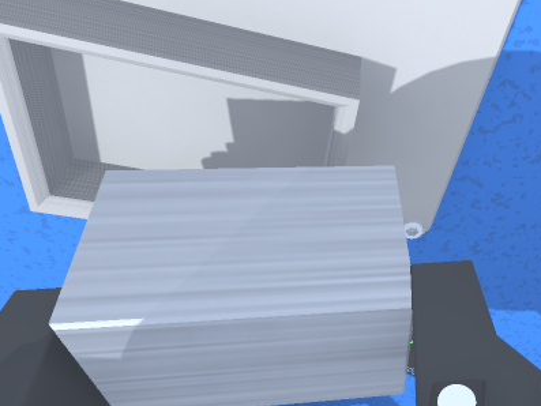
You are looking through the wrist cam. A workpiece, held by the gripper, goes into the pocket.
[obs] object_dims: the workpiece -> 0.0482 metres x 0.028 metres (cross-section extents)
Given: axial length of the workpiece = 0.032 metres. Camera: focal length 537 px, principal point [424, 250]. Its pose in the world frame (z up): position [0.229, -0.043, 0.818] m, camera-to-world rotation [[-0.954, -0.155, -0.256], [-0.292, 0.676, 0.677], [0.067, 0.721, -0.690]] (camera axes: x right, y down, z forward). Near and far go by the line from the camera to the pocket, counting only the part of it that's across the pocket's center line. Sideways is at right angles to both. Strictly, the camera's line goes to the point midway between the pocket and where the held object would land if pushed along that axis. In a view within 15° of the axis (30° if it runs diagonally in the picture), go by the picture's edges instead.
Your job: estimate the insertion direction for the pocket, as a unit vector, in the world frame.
[0.00, 0.00, -1.00]
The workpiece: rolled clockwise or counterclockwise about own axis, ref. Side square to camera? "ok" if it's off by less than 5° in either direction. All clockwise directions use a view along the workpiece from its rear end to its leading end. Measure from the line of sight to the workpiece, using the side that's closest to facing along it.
counterclockwise
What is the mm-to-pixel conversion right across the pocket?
5.5
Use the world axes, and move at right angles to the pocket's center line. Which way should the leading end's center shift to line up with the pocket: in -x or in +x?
+x
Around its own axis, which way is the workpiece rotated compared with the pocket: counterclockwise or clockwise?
counterclockwise
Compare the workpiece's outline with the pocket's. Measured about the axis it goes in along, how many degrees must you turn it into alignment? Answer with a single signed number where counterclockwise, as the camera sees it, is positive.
-11 degrees
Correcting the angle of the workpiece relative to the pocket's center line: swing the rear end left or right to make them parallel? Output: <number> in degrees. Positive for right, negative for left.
-5
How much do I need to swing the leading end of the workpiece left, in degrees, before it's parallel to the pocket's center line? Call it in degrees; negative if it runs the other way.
-5
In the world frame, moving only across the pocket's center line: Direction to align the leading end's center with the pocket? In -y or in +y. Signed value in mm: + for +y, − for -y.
-1.2
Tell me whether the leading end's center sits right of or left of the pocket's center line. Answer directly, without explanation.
right
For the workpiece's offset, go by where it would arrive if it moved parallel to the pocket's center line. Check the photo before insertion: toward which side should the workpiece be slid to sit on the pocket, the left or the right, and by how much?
The left, 17.6 mm
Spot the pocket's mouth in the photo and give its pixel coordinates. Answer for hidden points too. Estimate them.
[184, 159]
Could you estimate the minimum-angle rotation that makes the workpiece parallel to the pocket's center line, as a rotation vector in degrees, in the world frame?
[1, 5, 0]
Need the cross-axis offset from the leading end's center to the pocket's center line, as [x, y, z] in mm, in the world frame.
[17.6, -1.2, 0.0]
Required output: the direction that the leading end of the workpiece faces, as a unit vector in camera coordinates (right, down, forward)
[-0.14, -0.75, 0.65]
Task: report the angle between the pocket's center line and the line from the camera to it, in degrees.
40°
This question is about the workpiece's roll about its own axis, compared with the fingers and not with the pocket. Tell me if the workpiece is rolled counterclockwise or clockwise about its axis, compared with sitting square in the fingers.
clockwise
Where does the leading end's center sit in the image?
[266, 222]
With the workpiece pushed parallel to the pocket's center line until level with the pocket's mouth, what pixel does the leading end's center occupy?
[274, 180]
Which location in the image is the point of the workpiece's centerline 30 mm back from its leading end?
[256, 358]
